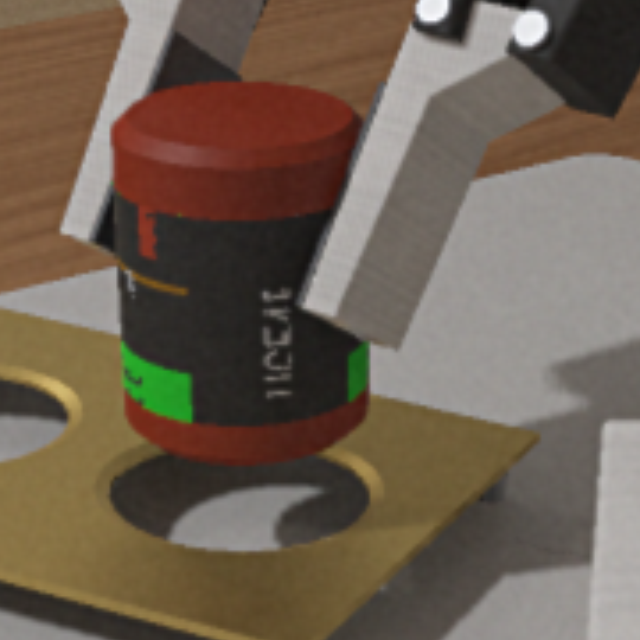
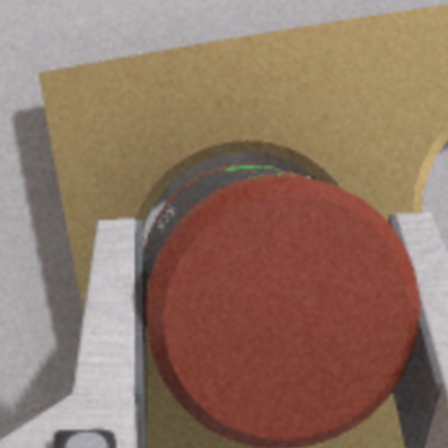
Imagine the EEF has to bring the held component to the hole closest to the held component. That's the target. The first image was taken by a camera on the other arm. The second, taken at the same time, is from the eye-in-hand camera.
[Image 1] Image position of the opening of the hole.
(240, 486)

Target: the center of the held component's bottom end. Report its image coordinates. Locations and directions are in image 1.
(248, 418)

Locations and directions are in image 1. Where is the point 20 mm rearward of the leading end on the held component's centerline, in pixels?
(244, 289)

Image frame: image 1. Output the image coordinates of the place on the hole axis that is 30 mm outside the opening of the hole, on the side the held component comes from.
(245, 294)

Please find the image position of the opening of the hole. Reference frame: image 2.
(246, 258)

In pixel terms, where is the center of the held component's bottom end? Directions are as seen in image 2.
(245, 268)

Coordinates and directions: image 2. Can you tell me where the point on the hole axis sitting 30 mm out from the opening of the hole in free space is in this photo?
(265, 293)

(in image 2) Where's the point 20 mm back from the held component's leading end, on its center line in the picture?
(261, 287)

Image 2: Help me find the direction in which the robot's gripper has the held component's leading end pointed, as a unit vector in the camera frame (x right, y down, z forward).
[-0.04, -0.08, 1.00]

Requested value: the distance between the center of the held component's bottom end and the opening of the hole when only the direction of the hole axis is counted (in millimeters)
11.4

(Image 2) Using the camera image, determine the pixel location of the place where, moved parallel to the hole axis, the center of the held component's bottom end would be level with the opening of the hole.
(239, 257)

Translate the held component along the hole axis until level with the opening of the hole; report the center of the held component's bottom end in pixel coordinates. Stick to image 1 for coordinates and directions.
(246, 490)

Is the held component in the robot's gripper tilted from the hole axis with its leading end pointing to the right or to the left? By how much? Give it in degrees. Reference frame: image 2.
1° left

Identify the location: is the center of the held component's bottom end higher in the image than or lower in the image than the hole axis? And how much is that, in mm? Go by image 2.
0.3 mm higher

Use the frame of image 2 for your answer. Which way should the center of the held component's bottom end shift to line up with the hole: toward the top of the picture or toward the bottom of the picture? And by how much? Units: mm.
0.3 mm down

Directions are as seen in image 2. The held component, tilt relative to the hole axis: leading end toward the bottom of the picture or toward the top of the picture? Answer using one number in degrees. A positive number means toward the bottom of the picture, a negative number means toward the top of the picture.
+3

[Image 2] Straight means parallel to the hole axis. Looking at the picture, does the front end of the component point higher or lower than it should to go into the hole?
lower
